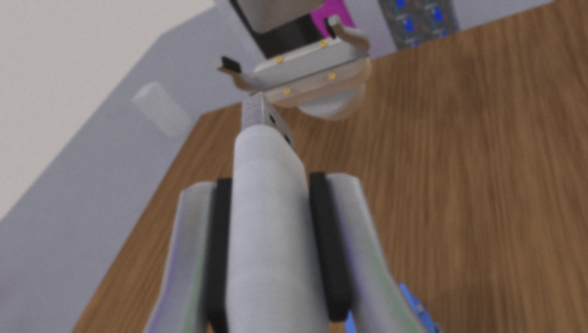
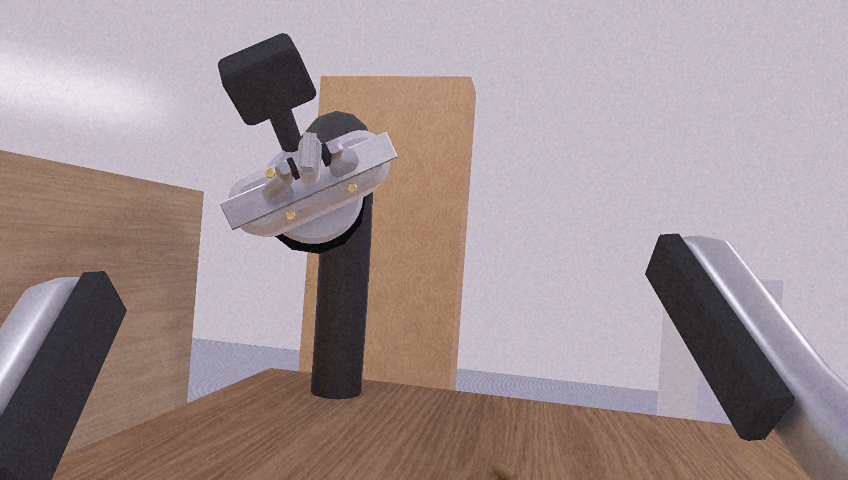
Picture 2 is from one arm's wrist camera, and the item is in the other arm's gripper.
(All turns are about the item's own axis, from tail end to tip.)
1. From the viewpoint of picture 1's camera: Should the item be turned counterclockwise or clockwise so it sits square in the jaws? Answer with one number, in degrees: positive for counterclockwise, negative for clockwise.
-29.3
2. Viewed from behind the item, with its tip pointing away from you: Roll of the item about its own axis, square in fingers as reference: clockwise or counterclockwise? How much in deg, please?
counterclockwise, 29.3°
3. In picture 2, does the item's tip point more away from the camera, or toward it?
toward
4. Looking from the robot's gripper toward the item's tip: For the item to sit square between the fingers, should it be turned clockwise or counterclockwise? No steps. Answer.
clockwise
